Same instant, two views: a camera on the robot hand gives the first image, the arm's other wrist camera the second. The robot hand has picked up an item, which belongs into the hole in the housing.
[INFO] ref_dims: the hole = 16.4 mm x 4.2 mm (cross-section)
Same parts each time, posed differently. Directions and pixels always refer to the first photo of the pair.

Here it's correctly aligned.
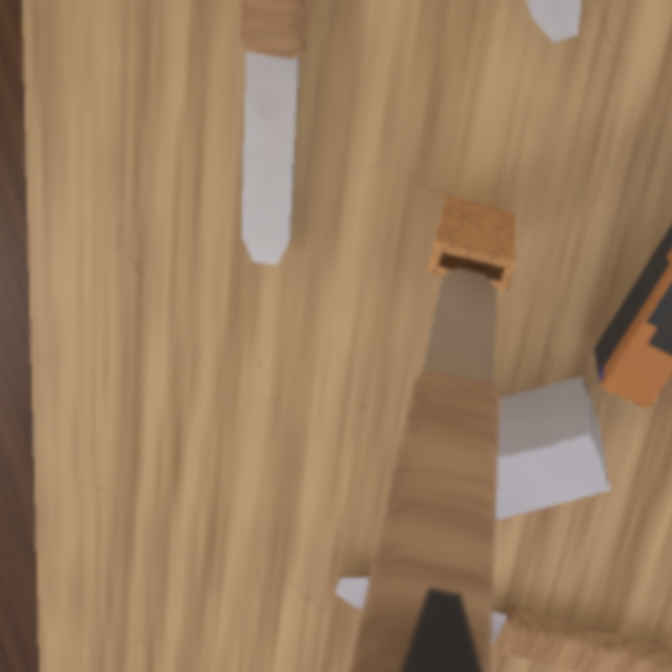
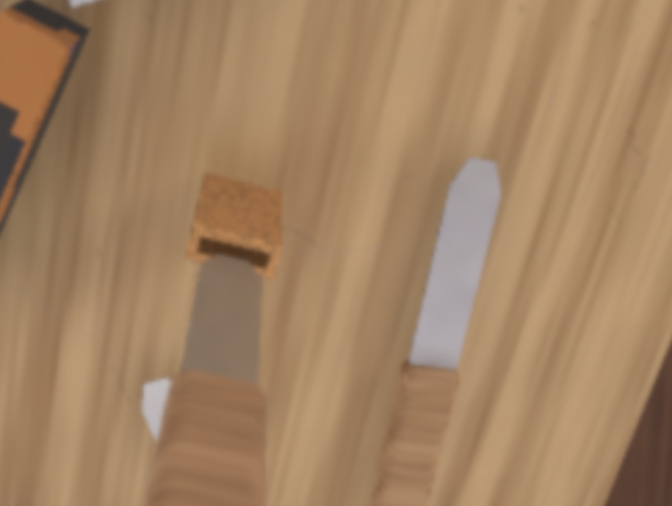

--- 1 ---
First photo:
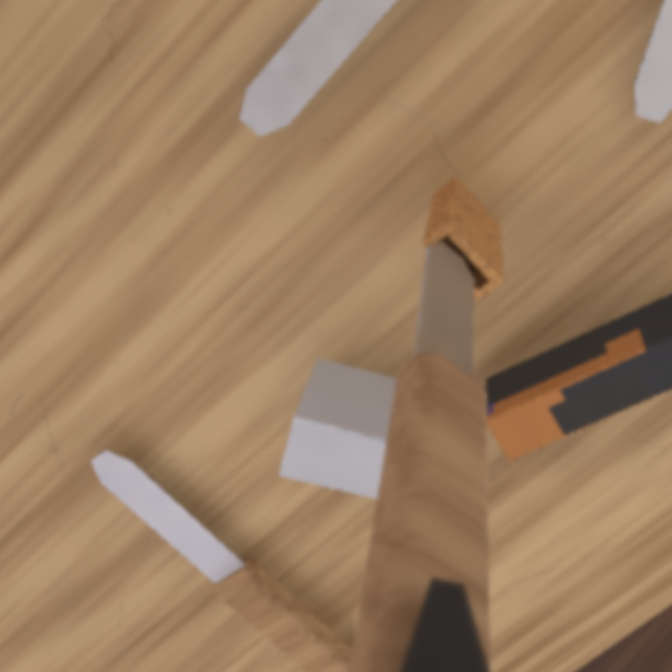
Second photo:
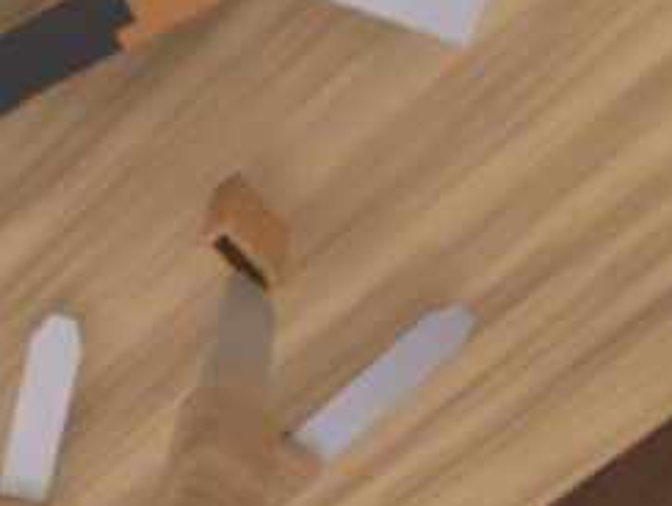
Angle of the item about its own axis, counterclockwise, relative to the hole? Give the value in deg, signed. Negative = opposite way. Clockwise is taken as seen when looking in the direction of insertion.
7

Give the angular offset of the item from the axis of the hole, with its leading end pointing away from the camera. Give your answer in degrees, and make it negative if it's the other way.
-1
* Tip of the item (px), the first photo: x=451, y=251
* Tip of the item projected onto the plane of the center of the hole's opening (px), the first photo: x=451, y=249
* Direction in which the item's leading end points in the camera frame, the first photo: [-0.07, -0.44, 0.90]

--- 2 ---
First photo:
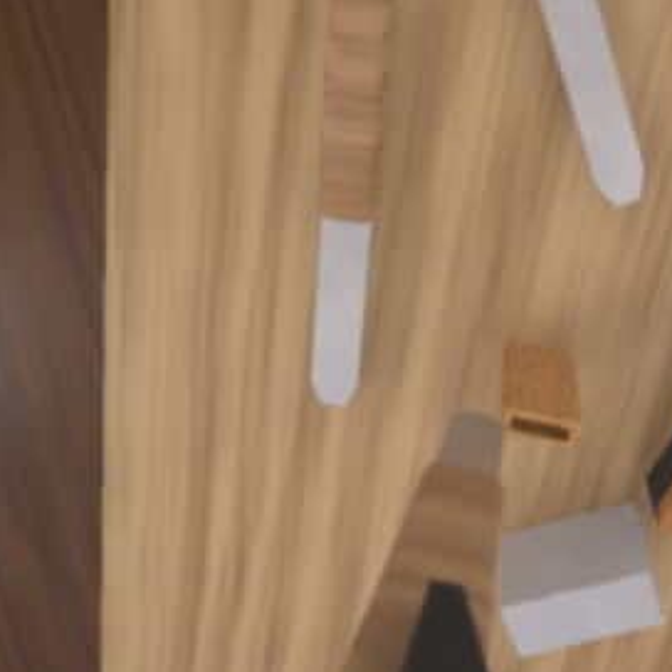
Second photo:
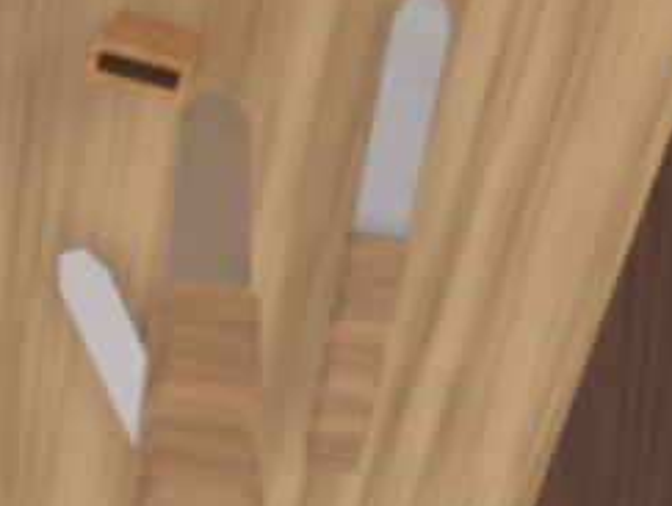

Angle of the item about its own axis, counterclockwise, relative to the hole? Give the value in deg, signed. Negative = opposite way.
0

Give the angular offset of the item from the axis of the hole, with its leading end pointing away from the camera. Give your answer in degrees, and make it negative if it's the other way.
18
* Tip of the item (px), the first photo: x=480, y=414
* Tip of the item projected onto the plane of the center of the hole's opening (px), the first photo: x=480, y=413
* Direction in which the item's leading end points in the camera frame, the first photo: [-0.01, -0.10, 1.00]

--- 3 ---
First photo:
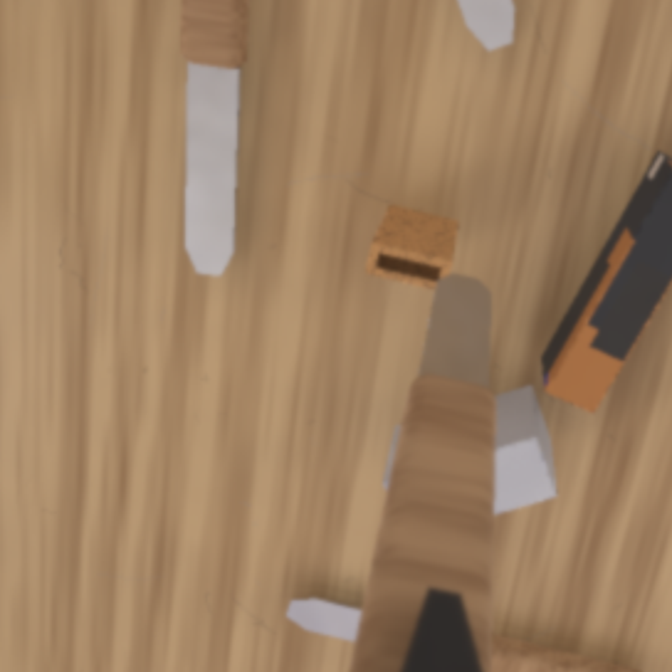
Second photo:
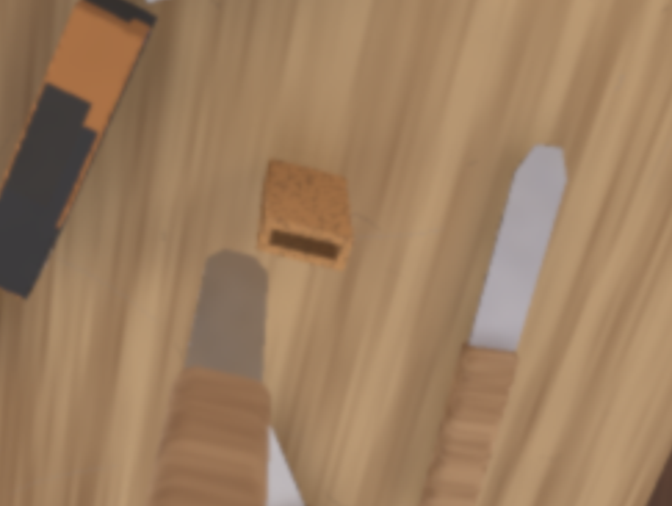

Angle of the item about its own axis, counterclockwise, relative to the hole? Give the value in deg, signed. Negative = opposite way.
0

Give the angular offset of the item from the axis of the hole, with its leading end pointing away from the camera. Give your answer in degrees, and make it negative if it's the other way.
-3
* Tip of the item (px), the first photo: x=465, y=277
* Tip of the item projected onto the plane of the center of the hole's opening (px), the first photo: x=466, y=269
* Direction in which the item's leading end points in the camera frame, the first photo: [-0.04, -0.39, 0.92]

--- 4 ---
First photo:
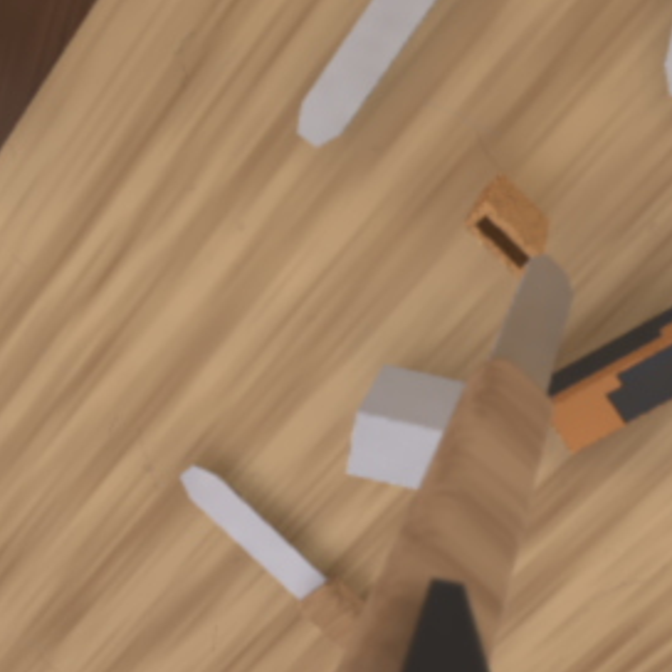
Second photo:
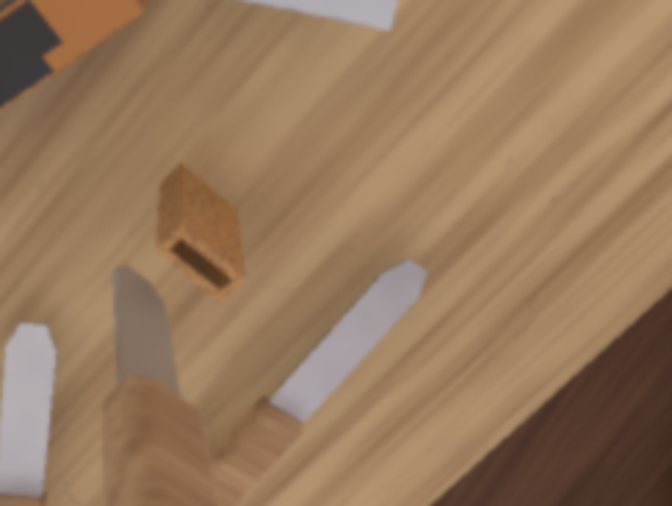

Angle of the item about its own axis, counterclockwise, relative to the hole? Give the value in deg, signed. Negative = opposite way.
0

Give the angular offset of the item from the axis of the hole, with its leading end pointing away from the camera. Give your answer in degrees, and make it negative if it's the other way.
-7
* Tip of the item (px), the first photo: x=555, y=264
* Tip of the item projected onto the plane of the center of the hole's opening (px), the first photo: x=557, y=254
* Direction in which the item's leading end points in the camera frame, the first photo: [0.15, -0.41, 0.90]

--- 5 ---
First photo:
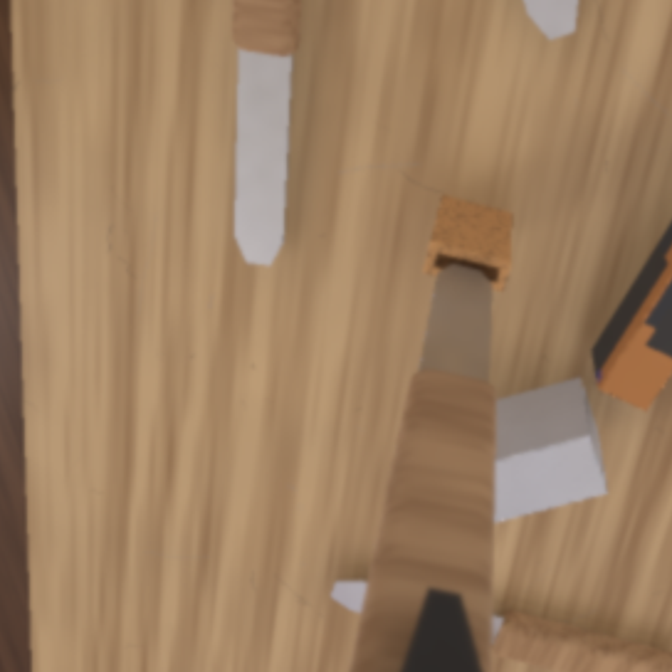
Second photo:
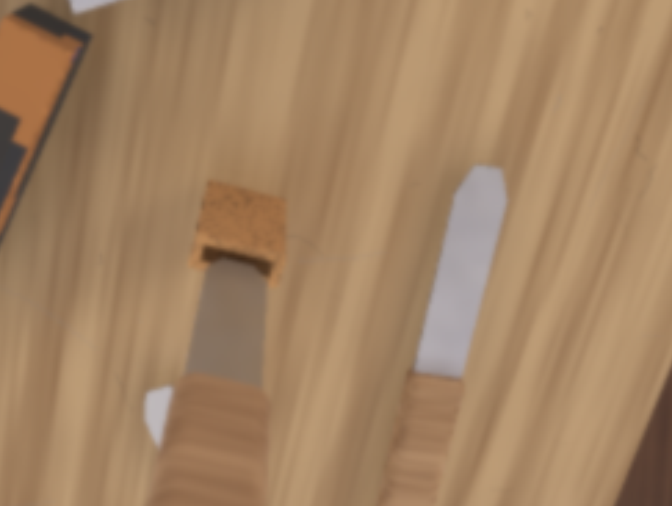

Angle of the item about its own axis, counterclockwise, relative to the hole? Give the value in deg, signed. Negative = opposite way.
0

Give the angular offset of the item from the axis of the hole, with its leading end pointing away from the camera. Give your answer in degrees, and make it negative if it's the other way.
0
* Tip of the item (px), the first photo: x=466, y=268
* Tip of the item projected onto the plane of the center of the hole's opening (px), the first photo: x=466, y=267
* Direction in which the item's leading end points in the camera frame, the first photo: [-0.04, -0.41, 0.91]
